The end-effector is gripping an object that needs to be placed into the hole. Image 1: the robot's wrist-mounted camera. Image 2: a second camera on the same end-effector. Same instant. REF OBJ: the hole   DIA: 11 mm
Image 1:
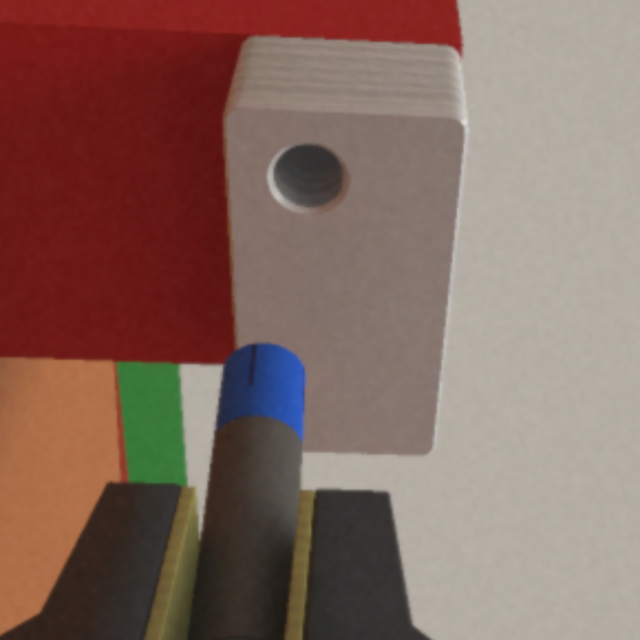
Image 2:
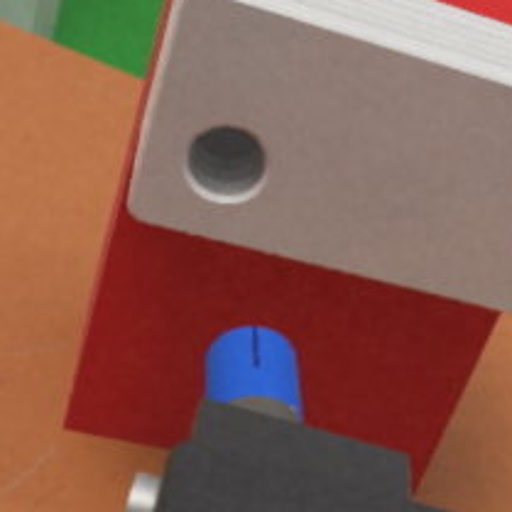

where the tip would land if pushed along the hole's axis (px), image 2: (252, 191)
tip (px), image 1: (264, 372)
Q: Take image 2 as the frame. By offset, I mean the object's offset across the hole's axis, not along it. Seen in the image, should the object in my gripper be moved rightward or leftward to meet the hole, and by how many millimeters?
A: Leftward, 4 mm
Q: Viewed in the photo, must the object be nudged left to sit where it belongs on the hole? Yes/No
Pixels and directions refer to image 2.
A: Yes
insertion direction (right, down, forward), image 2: [-0.12, -0.58, 0.81]
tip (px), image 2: (251, 362)
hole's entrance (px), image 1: (308, 179)
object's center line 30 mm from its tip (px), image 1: (248, 557)
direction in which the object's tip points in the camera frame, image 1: [-0.04, -0.66, 0.75]
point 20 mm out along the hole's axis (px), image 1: (300, 250)
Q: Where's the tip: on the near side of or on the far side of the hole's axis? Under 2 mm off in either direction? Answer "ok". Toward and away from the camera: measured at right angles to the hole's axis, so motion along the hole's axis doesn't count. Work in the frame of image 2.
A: far side
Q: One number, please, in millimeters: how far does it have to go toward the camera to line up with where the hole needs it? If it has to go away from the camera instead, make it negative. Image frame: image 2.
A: +4 mm
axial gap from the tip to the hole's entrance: 42 mm
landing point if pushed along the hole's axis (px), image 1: (288, 204)
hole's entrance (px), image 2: (226, 164)
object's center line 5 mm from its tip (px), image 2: (252, 387)
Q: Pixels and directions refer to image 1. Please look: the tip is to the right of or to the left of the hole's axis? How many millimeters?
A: left, 3 mm
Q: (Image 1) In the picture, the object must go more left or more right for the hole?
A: More right
